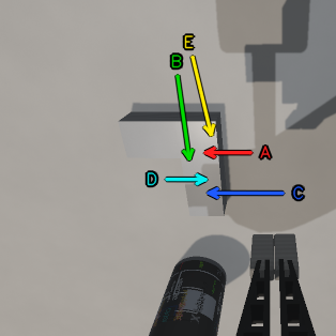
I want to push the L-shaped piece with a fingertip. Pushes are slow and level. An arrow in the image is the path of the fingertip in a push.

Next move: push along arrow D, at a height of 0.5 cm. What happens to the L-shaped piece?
It slides, and turns counterclockwise by about 25° (seen from above).
